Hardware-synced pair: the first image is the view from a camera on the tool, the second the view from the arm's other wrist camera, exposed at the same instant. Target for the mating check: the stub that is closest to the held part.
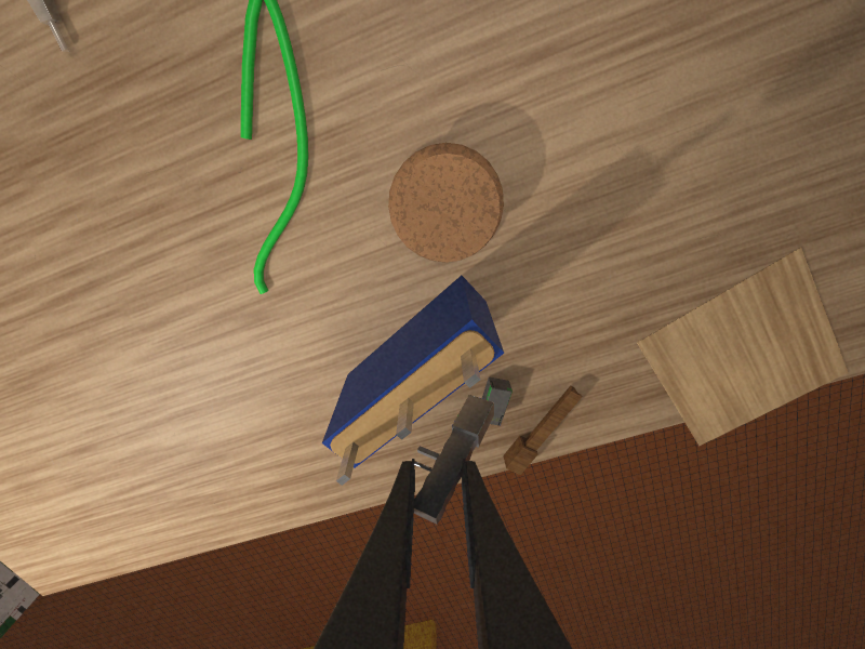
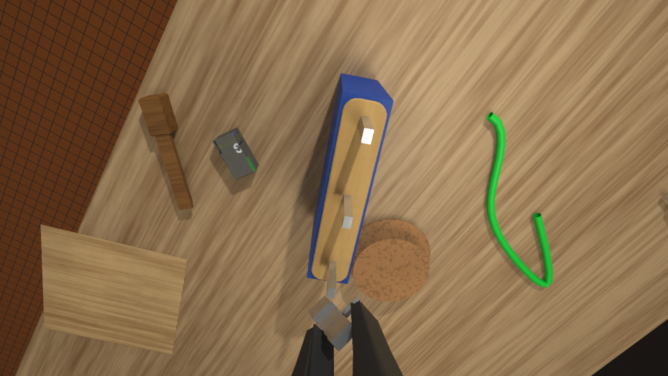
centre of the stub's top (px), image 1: [472, 381]
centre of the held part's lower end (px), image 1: [481, 404]
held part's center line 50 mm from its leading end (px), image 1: [427, 509]
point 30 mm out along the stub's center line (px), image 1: [479, 421]
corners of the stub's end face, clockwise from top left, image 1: [463, 382], [474, 373], [480, 379], [469, 388]
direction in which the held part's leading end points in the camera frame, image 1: [0.46, -0.62, 0.64]
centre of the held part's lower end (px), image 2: [322, 309]
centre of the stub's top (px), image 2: [331, 293]
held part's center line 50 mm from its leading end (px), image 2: [343, 335]
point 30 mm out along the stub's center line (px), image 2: [330, 335]
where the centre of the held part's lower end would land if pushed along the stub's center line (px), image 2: [323, 291]
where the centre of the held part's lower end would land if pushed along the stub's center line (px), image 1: [478, 387]
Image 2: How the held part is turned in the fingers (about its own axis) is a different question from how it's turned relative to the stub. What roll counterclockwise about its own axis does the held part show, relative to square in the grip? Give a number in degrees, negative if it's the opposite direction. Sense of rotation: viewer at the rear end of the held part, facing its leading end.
7
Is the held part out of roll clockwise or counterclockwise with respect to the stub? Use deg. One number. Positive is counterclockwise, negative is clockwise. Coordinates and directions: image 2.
-40
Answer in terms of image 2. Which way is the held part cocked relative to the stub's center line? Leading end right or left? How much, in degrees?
left, 10°
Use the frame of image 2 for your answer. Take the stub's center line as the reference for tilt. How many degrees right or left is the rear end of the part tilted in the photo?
10° right.
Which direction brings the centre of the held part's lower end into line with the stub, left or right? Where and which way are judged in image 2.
right
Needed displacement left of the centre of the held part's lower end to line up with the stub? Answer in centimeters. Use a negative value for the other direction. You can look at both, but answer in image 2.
-0.4
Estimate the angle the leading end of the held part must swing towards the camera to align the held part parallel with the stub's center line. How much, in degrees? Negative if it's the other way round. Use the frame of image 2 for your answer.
32
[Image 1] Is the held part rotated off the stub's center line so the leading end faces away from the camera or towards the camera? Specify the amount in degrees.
towards, 14°
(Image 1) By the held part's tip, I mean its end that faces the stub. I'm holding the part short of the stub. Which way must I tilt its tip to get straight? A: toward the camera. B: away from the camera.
B
